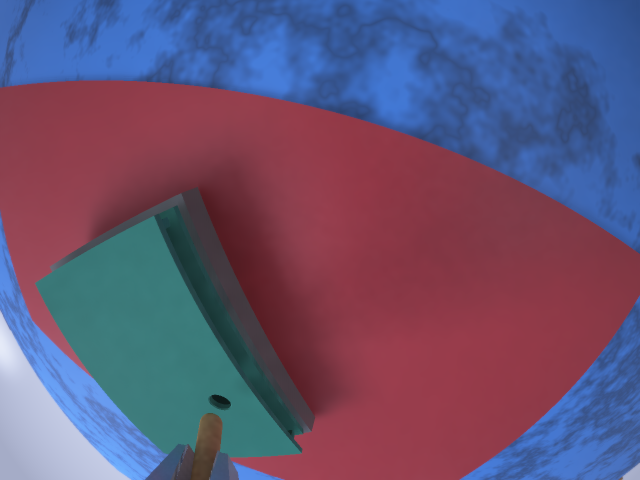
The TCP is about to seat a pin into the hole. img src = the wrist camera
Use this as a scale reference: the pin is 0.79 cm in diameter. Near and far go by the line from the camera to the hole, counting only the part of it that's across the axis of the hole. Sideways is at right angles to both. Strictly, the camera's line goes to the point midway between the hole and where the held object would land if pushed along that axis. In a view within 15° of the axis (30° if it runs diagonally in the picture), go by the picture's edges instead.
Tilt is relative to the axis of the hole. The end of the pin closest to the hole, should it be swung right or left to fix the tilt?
It should be swung right.

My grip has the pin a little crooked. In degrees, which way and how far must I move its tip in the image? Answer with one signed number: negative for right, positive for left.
-9°

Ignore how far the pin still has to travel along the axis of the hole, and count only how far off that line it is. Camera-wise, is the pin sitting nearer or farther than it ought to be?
nearer

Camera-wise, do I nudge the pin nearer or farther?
farther
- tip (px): (212, 415)
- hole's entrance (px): (219, 402)
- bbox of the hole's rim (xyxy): [209, 395, 230, 409]
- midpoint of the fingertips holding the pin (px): (209, 457)
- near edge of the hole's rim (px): (221, 396)
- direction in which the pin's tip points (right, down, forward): [-0.16, -0.35, 0.92]
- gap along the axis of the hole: 8.4 mm
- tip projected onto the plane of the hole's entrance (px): (218, 397)
